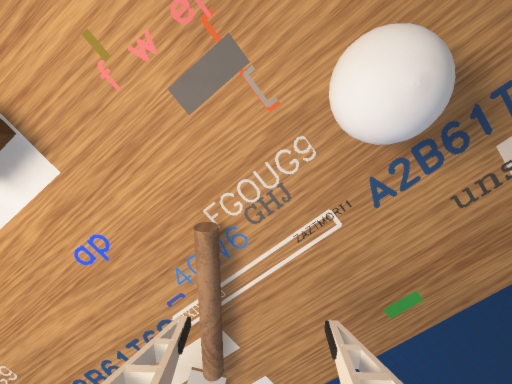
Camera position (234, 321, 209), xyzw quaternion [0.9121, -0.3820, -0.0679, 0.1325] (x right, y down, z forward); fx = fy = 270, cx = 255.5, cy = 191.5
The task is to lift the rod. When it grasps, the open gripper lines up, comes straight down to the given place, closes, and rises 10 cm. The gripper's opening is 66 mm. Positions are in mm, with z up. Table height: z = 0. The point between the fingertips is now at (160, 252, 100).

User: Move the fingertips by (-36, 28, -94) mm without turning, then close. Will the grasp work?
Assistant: Yes

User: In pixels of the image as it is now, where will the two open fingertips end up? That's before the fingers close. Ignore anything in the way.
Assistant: (166, 242) and (245, 244)

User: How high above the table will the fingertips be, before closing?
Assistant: 6 mm
